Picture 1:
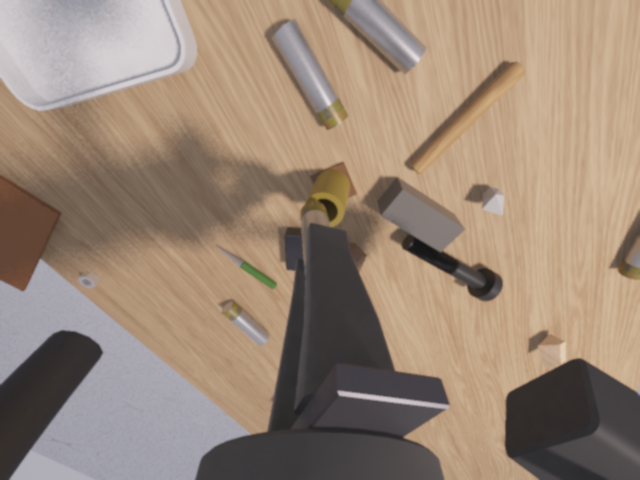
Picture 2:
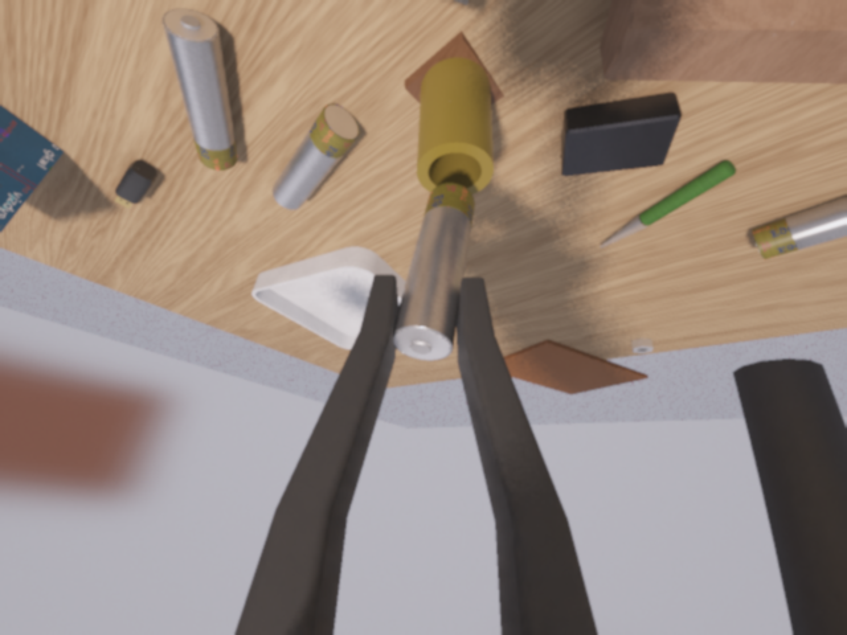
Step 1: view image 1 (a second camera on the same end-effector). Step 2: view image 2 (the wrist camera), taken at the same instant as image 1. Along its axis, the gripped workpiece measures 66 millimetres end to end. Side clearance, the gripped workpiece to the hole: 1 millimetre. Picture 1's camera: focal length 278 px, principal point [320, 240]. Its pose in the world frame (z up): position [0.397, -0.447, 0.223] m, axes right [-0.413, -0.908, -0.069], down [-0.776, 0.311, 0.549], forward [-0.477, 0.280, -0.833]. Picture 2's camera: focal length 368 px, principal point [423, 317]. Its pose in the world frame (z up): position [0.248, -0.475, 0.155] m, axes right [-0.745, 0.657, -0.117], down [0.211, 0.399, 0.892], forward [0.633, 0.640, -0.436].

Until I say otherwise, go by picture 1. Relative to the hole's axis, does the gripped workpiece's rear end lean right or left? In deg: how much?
right, 14°

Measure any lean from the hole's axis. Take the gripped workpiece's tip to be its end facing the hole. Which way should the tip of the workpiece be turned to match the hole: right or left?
Right

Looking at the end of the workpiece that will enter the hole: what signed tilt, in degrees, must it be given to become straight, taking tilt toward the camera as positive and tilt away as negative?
9°

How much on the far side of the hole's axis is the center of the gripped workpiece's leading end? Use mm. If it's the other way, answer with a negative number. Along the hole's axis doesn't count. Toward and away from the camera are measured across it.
-0.7

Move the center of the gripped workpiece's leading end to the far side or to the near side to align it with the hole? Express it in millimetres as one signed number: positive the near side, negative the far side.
-0.7
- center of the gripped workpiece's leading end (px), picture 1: [313, 213]
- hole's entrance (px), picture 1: [324, 210]
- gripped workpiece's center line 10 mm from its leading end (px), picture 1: [314, 219]
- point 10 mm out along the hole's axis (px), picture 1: [321, 218]
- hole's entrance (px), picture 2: [454, 173]
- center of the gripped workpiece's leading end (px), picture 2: [451, 203]
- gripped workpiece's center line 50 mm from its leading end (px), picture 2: [430, 304]
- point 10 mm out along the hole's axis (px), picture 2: [454, 194]
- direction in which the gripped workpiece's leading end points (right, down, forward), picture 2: [0.18, -0.81, 0.56]
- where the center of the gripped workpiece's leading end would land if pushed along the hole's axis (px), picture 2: [451, 184]
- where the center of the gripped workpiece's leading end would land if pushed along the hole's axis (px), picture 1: [315, 206]

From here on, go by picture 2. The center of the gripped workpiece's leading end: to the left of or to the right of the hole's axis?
left

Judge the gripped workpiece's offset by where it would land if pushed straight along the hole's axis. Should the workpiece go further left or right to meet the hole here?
right
